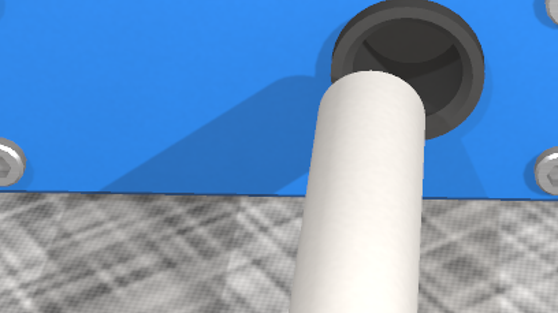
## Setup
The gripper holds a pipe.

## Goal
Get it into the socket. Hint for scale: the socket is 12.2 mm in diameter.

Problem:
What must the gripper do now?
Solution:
Move the pipe 4 mm right and 1 mm to the near side. Then slide it straight in.
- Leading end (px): (371, 117)
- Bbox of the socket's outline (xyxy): [352, 27, 462, 123]
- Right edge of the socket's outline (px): (462, 80)
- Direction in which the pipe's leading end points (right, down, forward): [0.03, -0.60, 0.80]
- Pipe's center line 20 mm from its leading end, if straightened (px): (363, 225)
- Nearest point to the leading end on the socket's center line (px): (406, 108)
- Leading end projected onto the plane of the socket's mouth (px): (374, 85)
